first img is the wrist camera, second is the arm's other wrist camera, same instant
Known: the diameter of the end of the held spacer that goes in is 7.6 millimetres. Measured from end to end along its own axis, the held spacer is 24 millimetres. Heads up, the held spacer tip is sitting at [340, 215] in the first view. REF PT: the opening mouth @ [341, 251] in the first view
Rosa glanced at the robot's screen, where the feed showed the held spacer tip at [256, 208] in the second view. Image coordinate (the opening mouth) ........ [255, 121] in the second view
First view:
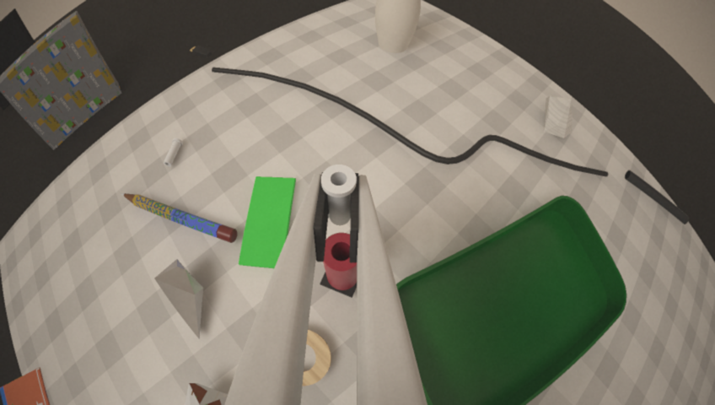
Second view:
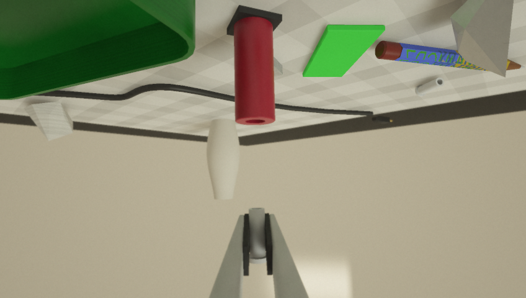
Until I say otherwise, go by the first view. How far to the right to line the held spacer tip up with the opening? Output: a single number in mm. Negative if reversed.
-0.1

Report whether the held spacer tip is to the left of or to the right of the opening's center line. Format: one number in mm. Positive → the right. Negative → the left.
+0.1

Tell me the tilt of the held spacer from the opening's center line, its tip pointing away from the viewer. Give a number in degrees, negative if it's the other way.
-2
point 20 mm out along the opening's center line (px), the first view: [340, 236]
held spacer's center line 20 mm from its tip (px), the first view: [338, 185]
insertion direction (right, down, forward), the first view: [-0.03, 0.46, 0.89]
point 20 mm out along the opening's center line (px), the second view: [256, 162]
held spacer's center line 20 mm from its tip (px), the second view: [257, 251]
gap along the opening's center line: 42.1 mm
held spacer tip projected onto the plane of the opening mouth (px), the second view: [254, 121]
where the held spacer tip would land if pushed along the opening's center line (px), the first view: [341, 252]
